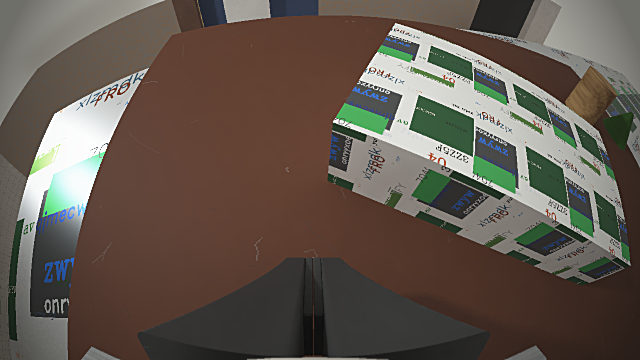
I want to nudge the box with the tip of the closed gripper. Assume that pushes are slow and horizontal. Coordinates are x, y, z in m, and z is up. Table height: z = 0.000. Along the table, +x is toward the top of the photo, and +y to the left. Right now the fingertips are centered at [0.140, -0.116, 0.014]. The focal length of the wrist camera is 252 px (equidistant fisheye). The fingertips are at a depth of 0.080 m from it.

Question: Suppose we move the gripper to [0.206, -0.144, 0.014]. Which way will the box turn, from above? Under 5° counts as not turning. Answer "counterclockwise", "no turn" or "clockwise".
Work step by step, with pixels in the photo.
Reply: The push goes from [313, 277] to [376, 131].
In the photo, it goes mostly up.
The center of mass is at [511, 147]. Projected to the push's height, it's at [505, 153].
The push's line passes left of the center of mass.
Pushing up, left of the center of mass, turns it clockwise.
Answer: clockwise
